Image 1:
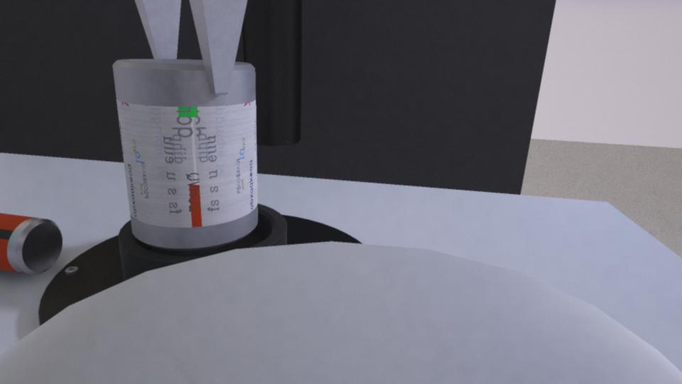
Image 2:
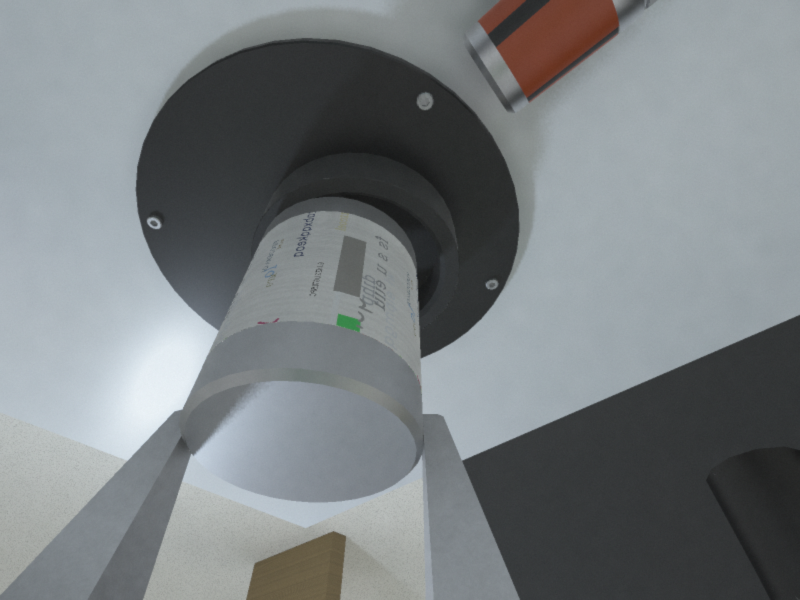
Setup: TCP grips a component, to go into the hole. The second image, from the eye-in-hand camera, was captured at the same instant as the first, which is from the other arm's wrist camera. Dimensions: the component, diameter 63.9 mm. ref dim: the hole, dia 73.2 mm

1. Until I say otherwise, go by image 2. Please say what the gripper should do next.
Shift the component 7.6 mm to the right and 6.0 mm away from the viewer. Then slide it straight in.

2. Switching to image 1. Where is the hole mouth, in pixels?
(206, 225)

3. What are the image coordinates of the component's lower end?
(197, 225)

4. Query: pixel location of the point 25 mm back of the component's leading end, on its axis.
(194, 181)

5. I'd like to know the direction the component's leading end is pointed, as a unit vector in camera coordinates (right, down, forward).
[-0.04, 0.95, 0.32]

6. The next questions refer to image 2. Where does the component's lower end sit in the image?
(339, 264)

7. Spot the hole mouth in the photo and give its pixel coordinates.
(356, 274)

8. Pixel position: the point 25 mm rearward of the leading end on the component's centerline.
(331, 304)

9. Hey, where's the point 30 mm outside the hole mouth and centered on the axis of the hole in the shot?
(349, 322)

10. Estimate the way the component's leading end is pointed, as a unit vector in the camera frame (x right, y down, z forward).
[0.01, -0.65, 0.76]

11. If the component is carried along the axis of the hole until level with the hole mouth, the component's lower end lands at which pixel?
(340, 260)

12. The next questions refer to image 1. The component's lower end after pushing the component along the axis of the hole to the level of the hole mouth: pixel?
(197, 231)
